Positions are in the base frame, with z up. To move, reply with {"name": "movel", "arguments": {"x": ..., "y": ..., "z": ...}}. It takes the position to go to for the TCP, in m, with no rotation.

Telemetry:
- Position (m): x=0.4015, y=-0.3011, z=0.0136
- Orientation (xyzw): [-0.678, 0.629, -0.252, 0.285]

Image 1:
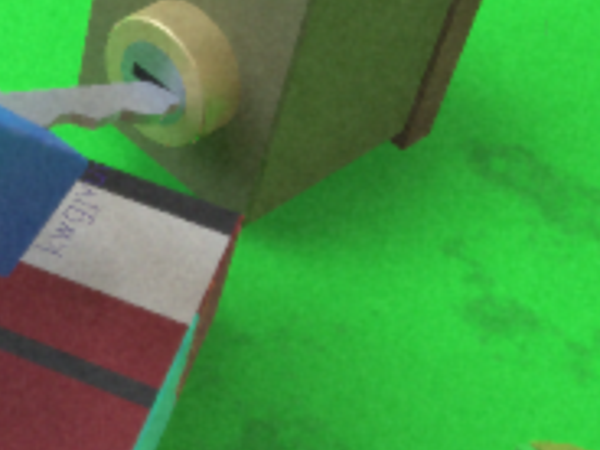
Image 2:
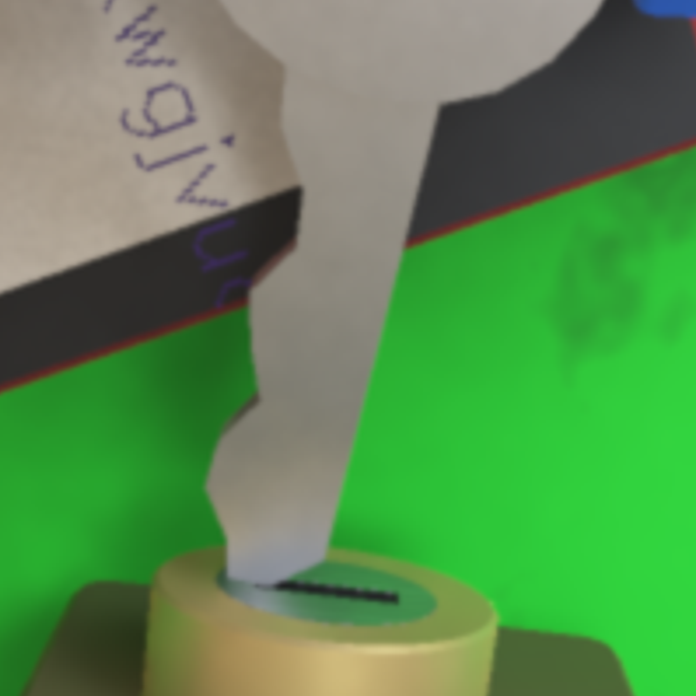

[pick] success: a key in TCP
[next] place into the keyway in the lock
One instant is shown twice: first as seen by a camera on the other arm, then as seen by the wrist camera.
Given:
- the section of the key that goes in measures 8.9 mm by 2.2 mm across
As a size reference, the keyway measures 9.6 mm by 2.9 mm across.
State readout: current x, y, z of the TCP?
x=0.4015, y=-0.3011, z=0.0136
